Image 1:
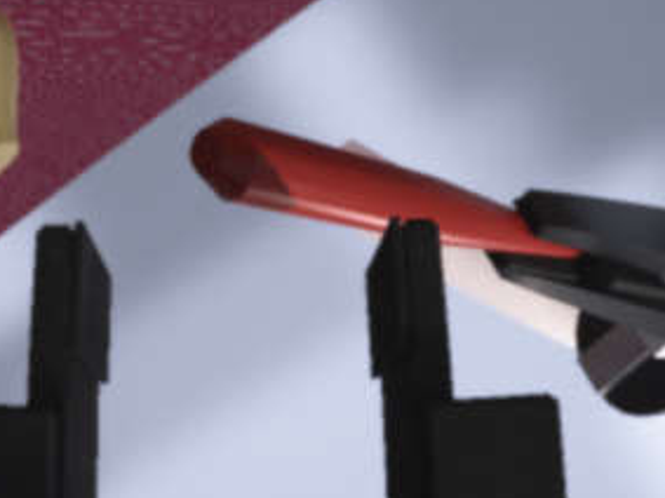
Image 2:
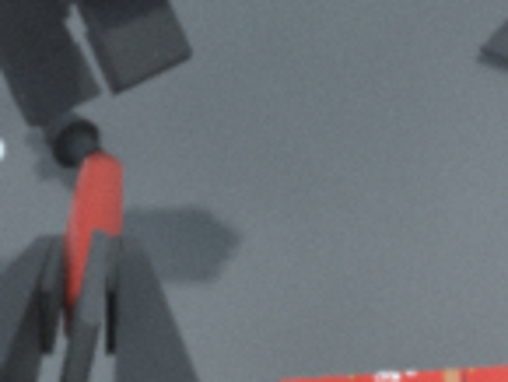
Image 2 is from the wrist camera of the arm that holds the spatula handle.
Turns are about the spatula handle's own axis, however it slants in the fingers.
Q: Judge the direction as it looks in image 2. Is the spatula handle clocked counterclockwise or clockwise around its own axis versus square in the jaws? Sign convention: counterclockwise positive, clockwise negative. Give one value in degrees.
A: -12
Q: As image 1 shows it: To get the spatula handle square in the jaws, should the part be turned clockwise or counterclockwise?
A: Clockwise
